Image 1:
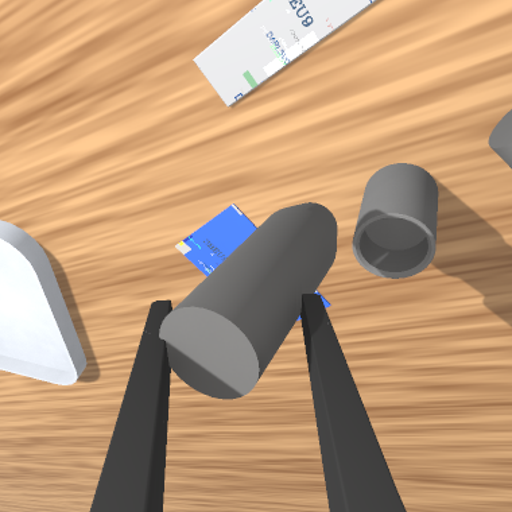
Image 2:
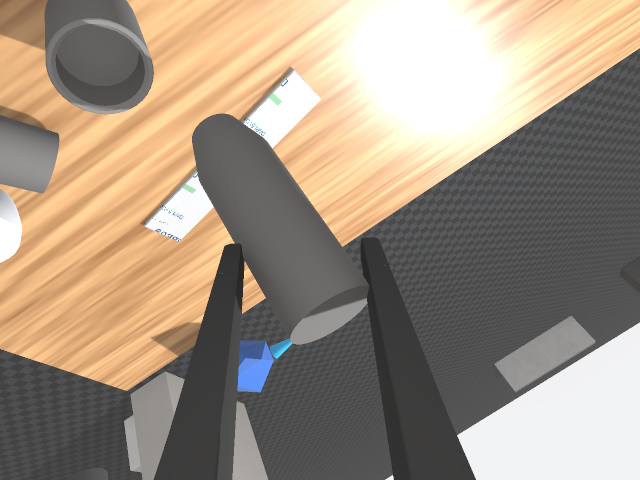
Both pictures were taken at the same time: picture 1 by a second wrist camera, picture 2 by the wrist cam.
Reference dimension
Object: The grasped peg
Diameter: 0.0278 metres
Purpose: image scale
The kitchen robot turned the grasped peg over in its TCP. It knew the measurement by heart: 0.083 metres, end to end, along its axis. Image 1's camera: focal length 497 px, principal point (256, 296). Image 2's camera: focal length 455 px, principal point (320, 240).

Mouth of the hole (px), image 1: (392, 248)
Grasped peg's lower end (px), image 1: (312, 226)
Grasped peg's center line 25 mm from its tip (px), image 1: (289, 255)
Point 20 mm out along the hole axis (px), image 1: (388, 278)
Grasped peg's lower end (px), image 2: (216, 134)
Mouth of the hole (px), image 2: (102, 70)
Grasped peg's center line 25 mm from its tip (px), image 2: (245, 180)
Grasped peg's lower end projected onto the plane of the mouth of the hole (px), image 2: (202, 105)
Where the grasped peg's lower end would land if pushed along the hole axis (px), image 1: (323, 194)

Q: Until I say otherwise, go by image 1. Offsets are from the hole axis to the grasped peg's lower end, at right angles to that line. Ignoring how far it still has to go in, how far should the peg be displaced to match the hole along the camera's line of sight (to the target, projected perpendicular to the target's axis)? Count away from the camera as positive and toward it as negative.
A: +19.2 mm

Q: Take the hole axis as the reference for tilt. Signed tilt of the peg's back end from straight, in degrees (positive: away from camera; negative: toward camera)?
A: -10°

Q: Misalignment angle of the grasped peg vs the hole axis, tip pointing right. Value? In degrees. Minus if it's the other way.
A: 8

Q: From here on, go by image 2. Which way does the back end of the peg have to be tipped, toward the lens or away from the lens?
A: Toward the lens

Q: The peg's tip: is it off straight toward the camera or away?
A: Toward, by 11°.
